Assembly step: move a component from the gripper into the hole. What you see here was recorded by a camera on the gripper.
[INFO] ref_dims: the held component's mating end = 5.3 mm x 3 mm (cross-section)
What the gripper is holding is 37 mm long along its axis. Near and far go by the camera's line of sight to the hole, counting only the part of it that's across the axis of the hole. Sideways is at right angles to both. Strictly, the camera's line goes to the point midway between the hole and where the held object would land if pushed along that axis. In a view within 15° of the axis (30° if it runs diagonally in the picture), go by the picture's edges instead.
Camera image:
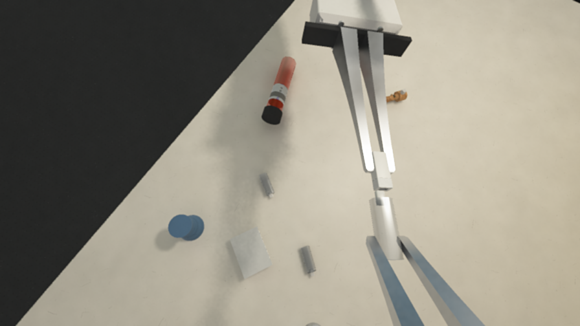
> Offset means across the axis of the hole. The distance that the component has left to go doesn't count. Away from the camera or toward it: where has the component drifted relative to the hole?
Toward it
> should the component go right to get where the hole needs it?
yes
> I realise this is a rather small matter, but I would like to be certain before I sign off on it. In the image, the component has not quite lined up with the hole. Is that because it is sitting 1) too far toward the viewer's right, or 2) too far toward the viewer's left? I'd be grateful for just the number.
2
